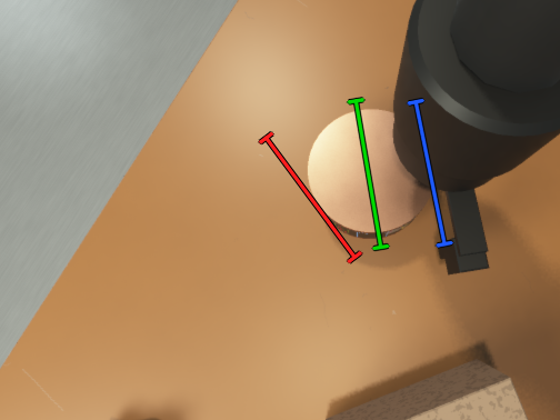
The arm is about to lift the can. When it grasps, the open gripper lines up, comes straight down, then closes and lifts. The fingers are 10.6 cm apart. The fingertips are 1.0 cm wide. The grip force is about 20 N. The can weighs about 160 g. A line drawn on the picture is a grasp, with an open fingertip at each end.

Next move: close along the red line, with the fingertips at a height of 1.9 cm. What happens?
A finger catches its edge, and pushes it aside.
